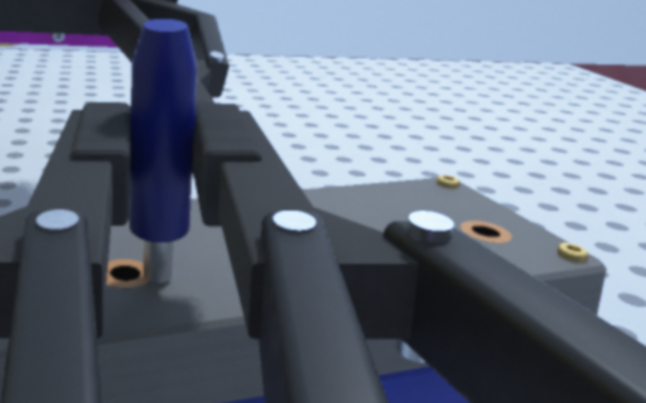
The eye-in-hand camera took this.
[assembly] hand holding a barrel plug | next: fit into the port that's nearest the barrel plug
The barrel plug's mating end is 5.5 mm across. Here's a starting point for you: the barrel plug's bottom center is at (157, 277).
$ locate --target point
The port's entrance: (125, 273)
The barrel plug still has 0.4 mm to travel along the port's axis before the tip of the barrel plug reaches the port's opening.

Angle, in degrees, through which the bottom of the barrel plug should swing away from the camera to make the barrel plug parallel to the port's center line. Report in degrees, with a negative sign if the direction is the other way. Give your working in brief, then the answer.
If it were straight, the barrel plug would be seen about 60° from end-on
It's seen about 54° from end-on
Its top leans 60 - 54 = 6° towards the camera, so its bottom points away from the camera
Answer: -6
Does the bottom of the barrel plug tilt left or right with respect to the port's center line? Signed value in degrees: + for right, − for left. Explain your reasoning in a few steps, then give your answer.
Bottom at (157, 277)
30 mm back along its center line: (162, 128)
If it were straight, that would be at (165, 122)
The difference has a component of 3.5 px left
At about 5.79 px/mm, that's 3.5 / 5.79 = 0.6 mm
Its top leans asin(0.6 / 30) = 1° that way, so its bottom points right
Answer: 1
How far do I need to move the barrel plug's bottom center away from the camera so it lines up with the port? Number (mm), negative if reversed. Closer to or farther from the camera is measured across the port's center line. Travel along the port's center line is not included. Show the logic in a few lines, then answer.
Bottom at (157, 277), port at (125, 273)
Gap along the axis ≈ 0.4 mm
Pushed straight in, it lands at (157, 279)
Its miss has a component of 4.4 px towards the camera
Scale that way ≈ 2.82 px/mm
Offset = 4.4 / 2.82 = 1.6 mm
Answer: 1.6
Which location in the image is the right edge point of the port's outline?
(141, 273)
